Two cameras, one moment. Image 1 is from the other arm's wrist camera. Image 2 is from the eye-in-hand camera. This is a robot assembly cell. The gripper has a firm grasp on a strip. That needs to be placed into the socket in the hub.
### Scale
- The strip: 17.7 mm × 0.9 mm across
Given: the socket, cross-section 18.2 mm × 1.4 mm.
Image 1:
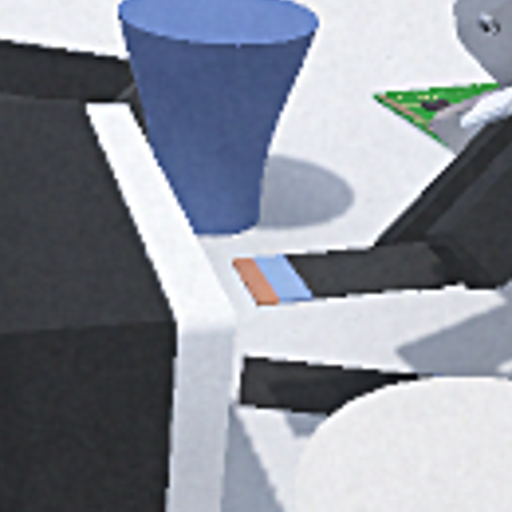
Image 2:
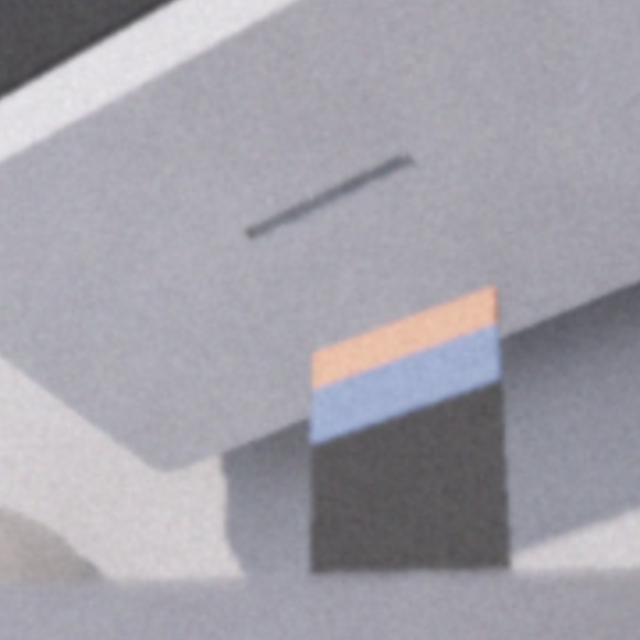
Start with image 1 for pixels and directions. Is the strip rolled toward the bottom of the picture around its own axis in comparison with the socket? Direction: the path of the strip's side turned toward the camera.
No

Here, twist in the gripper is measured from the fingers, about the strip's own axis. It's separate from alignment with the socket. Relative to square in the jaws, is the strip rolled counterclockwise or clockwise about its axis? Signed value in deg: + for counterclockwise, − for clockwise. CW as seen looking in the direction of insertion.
26.9

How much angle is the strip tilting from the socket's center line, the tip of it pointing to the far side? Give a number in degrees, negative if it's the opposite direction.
1.3

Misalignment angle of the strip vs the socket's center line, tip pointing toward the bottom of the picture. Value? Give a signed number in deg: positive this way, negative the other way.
1.6

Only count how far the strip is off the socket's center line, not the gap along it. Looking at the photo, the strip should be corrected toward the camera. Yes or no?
Yes

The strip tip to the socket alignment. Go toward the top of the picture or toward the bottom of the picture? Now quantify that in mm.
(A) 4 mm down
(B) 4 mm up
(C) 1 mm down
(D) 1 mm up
C

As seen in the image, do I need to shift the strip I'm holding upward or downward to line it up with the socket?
downward
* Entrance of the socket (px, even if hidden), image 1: (164, 295)
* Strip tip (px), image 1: (244, 282)
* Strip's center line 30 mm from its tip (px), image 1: (399, 266)
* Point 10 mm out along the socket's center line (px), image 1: (220, 291)
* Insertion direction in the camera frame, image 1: [-0.97, 0.05, -0.24]
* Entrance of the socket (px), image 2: (326, 199)
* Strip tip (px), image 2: (403, 323)
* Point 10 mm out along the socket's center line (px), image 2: (327, 282)
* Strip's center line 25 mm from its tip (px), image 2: (406, 566)
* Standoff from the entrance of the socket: 16 mm
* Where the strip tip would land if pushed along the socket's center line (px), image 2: (397, 185)
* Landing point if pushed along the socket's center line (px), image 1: (156, 288)

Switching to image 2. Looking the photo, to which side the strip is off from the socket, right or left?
Right

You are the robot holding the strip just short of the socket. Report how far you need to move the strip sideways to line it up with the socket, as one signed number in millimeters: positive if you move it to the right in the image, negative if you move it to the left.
-7 mm
